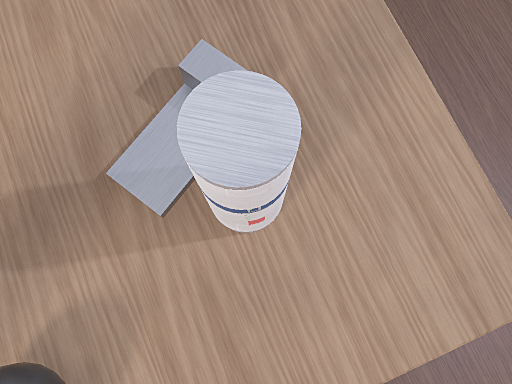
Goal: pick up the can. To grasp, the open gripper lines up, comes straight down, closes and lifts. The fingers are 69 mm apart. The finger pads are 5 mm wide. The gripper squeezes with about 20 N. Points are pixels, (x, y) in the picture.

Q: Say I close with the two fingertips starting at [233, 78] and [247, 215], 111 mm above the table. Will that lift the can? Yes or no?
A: Yes
